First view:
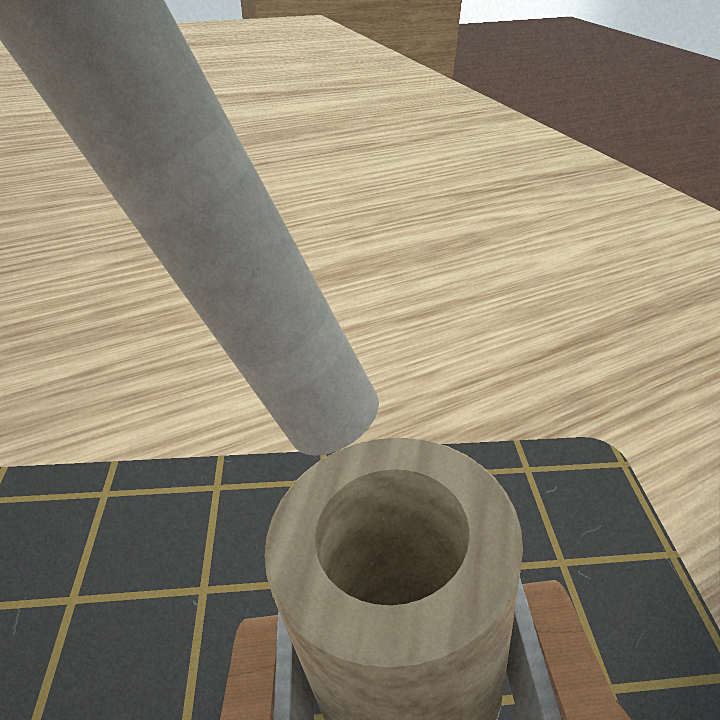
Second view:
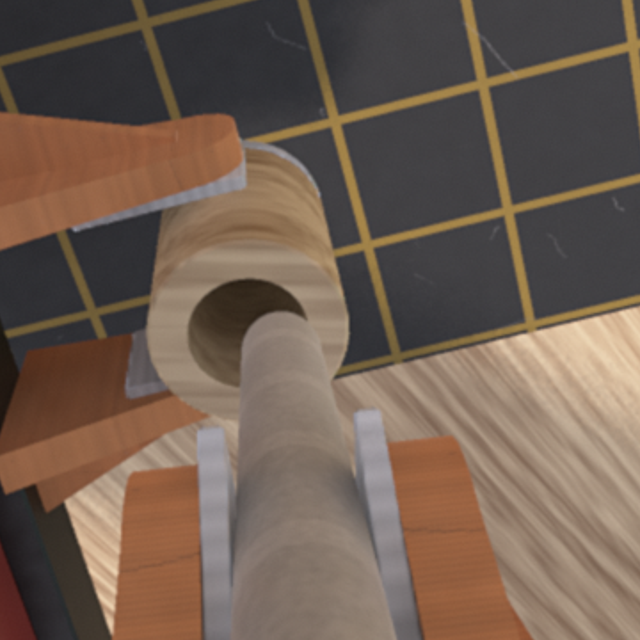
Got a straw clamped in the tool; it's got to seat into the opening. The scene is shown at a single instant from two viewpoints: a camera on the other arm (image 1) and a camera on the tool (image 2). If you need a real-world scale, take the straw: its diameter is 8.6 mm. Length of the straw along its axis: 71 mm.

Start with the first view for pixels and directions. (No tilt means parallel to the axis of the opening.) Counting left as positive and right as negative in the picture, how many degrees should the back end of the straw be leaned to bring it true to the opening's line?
-16°

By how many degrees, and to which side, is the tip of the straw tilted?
16° to the right

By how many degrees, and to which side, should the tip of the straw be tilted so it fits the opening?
16° to the left

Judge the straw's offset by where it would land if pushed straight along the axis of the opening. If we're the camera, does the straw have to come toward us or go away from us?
toward us

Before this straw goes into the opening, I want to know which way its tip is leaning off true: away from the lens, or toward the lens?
Toward the lens

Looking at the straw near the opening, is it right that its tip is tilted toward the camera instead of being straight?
Yes

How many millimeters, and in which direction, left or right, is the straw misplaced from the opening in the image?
3.6 mm, left
